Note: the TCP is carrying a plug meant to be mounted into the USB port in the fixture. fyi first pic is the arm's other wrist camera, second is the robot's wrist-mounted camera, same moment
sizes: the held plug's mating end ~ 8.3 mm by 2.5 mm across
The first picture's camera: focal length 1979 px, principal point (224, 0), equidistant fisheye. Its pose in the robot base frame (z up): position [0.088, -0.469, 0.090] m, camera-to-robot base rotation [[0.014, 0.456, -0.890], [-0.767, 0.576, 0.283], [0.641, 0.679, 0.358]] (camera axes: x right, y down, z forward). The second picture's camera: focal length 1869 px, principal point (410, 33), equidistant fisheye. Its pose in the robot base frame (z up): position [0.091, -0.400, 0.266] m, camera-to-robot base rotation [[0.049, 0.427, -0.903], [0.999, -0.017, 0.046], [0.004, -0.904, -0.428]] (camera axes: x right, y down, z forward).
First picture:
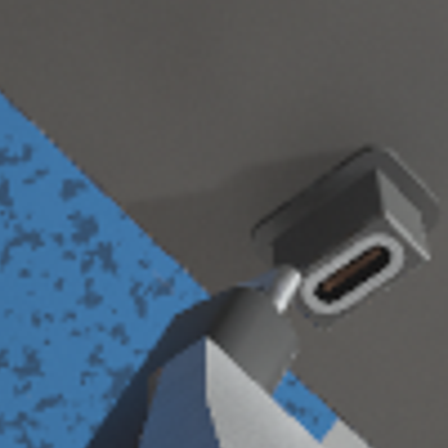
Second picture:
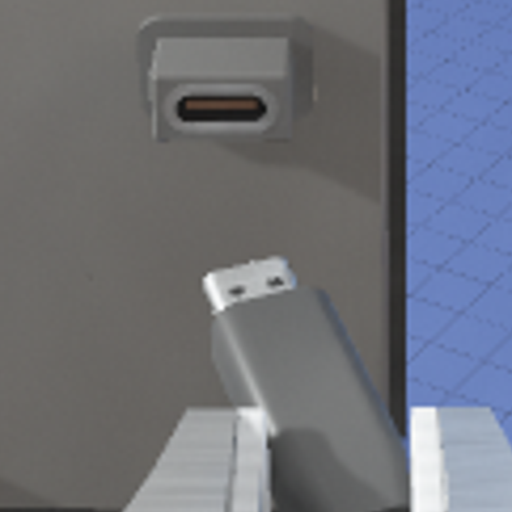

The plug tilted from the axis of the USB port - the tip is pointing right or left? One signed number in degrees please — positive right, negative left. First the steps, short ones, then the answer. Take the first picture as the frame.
Tip at (265, 286)
10 mm back along its center line: (223, 353)
If it were straight, that would be at (271, 353)
The difference has a component of 47.9 px left
At about 11.81 px/mm, that's 47.9 / 11.81 = 4.1 mm
Its back end leans asin(4.1 / 10) = 24° that way, so its tip points right
So: 24

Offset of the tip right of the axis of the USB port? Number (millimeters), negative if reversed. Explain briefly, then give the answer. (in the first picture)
Tip at (265, 286), USB port at (353, 274)
Gap along the axis ≈ 11.8 mm
Pushed straight in, it lands at (259, 215)
Its miss has a component of 86.0 px left
Scale that way ≈ 10.56 px/mm
Offset = 86.0 / 10.56 = 8.1 mm
So: -8.1

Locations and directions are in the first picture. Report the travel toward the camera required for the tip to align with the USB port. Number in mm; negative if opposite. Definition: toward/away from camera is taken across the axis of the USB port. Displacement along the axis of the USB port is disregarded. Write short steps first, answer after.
The first picture: tip at (265, 286), USB port at (353, 274)
The second picture: tip at (244, 272), USB port at (220, 108)
Let g be the gap along the axis, d the offset away from the first picture's camera, and s the offset to the right in the first picture
s ≈ -8.1 mm
In the first picture it looks -0.2 mm out along the axis: 0.57 g + 0.82 d + 0.03 s = -0.2
In the second picture it looks 14.9 mm out along the axis: 0.47 g - 0.81 d - 0.35 s = 14.9
Solving: g = 11.7 mm, d = -8.1 mm
So: -8.1

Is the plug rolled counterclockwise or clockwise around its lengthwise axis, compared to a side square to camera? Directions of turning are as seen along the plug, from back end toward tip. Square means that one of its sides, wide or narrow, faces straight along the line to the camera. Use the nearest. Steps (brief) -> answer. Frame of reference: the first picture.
Across its tip, its midline runs from (256, 275) to (273, 296)
Square to the camera, that would run from (253, 278) to (277, 293)
So it's rolled about 25° clockwise
So: Clockwise

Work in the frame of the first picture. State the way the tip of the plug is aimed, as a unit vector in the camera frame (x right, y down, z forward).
[0.37, -0.46, 0.81]

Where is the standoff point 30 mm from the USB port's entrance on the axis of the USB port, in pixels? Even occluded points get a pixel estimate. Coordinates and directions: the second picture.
(197, 277)

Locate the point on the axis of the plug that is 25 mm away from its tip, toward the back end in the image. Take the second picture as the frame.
(336, 469)

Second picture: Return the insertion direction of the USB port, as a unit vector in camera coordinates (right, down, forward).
[-0.03, -0.43, 0.90]

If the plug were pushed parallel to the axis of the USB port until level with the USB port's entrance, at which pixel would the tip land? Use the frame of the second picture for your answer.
(251, 208)

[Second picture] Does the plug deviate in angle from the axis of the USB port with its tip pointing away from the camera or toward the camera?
Toward
